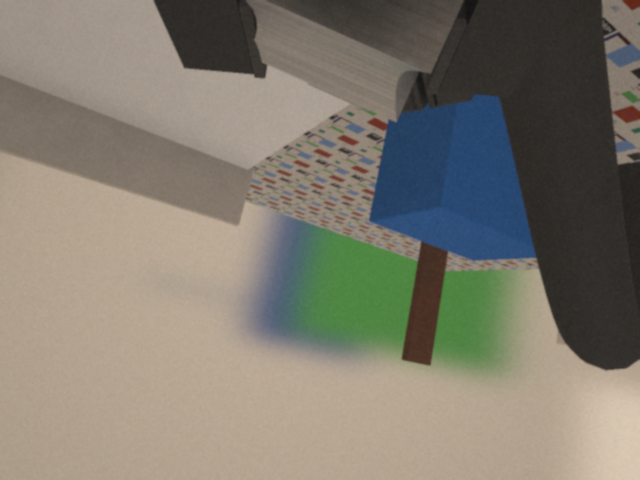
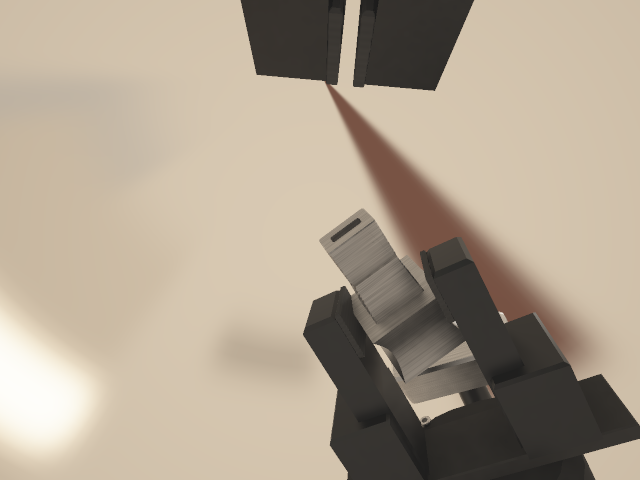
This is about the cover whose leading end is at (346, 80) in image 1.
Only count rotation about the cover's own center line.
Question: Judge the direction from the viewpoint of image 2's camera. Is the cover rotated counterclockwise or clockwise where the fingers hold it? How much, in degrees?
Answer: 18° counterclockwise
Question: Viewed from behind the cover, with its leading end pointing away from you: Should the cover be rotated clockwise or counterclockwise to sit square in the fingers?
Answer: Counterclockwise
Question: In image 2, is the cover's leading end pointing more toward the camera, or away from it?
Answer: Toward
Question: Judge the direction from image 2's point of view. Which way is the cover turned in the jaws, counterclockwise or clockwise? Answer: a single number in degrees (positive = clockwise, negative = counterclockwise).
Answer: -18
